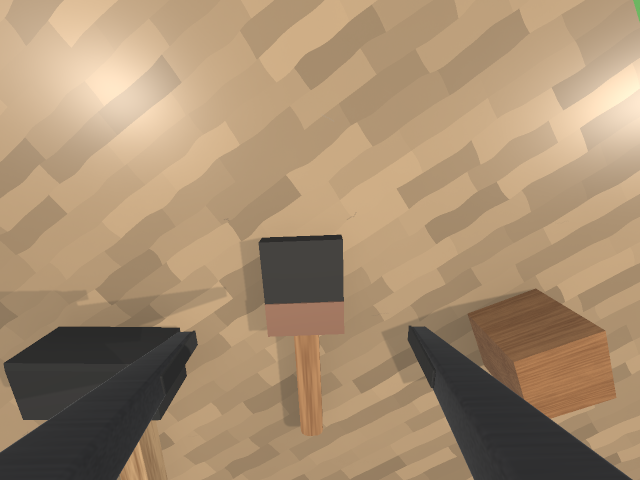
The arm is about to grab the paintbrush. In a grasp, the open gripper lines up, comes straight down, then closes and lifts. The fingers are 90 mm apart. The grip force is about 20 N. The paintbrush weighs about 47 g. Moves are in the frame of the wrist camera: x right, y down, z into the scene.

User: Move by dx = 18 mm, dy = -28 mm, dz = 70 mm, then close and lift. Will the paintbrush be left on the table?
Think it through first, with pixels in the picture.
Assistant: Open fingertips: (268, 260) and (401, 257)
Their height above the table: 9 mm
Way in: a finger hits the paintbrush at (268, 266).
Answer: Yes.

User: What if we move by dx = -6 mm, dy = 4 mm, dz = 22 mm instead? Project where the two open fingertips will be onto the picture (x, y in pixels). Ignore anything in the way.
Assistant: (203, 329) and (381, 325)

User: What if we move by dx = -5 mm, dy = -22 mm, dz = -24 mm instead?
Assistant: (151, 298) and (417, 292)
